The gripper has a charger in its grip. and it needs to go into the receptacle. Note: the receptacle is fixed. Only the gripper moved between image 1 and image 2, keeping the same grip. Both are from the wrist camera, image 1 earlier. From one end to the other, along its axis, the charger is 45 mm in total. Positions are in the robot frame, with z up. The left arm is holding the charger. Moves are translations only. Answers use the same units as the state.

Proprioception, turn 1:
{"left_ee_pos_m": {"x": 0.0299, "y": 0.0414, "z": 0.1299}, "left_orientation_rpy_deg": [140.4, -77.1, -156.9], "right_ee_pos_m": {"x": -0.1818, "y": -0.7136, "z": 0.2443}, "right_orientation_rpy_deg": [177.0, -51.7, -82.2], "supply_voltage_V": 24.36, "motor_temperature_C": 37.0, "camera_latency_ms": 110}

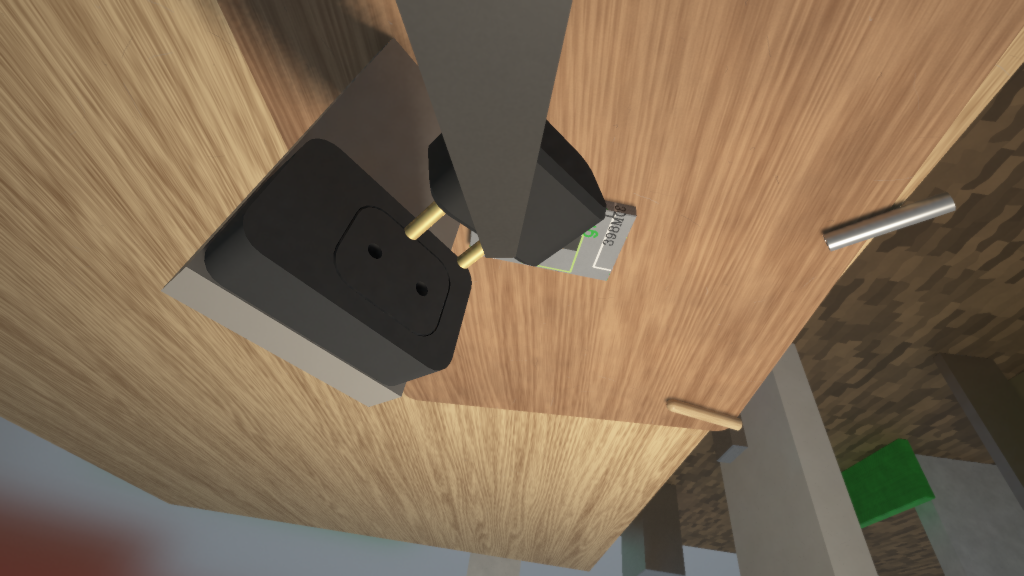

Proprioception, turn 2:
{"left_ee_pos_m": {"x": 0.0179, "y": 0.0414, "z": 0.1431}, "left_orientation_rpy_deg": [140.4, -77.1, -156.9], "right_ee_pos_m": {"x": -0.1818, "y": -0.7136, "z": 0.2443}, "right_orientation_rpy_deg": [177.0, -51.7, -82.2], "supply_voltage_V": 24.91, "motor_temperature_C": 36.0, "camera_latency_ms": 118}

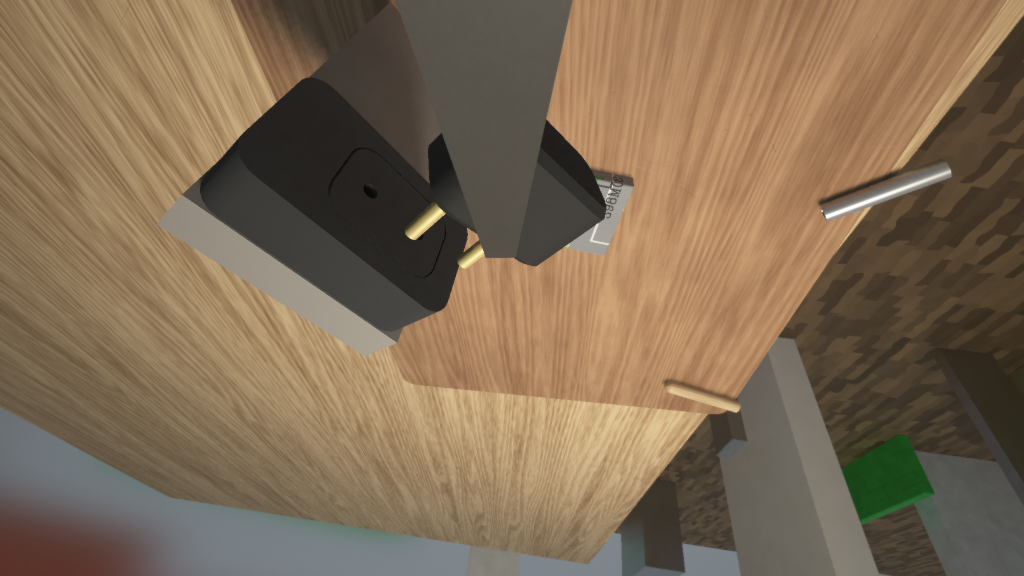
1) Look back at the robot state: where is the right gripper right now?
{"x": -0.1818, "y": -0.7136, "z": 0.2443}
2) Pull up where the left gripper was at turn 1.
{"x": 0.0299, "y": 0.0414, "z": 0.1299}
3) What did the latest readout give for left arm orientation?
[140.4, -77.1, -156.9]
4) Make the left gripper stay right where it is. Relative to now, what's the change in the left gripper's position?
{"x": 0.0000, "y": 0.0000, "z": 0.0000}
